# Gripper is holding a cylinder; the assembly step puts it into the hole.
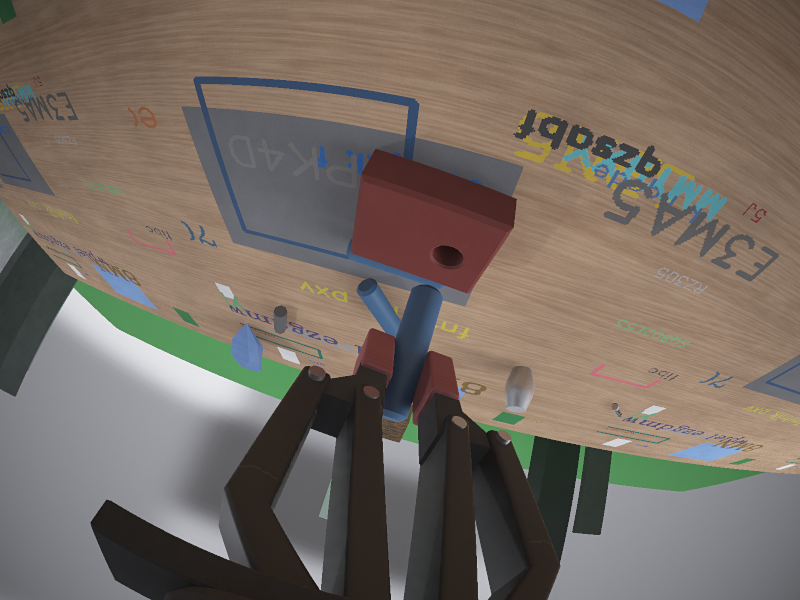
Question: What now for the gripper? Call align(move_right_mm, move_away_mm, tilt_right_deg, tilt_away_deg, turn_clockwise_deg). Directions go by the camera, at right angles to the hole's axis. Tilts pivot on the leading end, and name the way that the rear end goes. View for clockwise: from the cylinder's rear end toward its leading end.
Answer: align(3.8, 0.3, 1, -7, 0)
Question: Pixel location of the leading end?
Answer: [428, 290]
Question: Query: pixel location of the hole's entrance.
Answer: [447, 257]
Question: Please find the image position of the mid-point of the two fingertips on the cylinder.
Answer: [404, 360]
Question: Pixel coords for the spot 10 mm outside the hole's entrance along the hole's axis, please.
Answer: [442, 276]
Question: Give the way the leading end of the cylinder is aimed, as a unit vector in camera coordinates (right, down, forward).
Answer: [0.30, -0.87, 0.39]
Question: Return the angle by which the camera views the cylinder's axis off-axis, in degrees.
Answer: 64
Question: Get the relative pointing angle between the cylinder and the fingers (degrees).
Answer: 47
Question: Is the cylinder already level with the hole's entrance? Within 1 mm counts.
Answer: No
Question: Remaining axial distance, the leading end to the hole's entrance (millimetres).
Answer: 18.3 mm
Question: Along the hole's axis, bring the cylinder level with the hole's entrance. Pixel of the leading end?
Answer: [438, 255]
